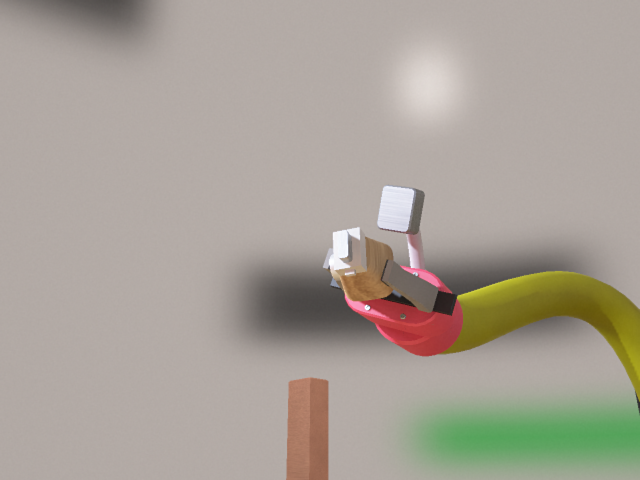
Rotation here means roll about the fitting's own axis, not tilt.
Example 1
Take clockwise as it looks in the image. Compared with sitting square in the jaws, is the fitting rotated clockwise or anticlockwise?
anticlockwise

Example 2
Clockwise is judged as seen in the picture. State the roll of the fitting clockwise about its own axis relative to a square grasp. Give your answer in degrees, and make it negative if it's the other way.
-23

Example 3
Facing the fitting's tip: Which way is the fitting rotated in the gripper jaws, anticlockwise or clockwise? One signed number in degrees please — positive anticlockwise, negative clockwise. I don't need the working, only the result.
23

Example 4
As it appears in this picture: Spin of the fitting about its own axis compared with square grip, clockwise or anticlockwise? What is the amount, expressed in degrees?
anticlockwise, 23 degrees
